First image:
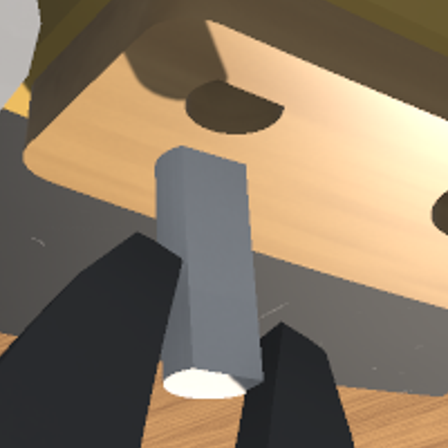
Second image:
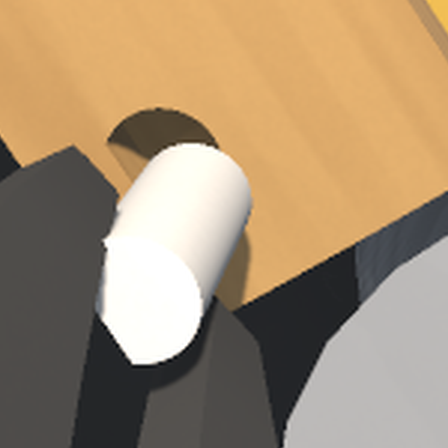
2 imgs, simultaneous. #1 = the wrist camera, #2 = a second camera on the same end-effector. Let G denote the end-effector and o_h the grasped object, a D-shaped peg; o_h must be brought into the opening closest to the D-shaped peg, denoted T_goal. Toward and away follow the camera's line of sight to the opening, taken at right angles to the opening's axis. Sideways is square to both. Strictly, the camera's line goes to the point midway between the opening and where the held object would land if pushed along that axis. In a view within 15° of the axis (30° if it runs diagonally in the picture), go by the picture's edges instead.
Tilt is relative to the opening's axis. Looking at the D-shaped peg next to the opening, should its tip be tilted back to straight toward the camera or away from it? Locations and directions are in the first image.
Its tip should be tilted back away from the camera.

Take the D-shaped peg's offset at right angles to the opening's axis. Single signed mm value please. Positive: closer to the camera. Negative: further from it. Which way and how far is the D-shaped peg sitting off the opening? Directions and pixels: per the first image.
-1.4

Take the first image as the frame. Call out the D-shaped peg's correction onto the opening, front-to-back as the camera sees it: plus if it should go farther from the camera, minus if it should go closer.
-1.4 mm

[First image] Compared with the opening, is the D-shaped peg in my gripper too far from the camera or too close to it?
It's too far from the camera.

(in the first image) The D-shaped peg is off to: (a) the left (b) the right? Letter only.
a

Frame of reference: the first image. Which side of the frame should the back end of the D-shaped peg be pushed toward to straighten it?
Left

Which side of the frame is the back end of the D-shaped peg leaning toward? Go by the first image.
Right

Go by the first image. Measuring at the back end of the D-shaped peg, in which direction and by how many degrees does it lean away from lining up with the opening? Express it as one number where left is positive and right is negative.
-4°
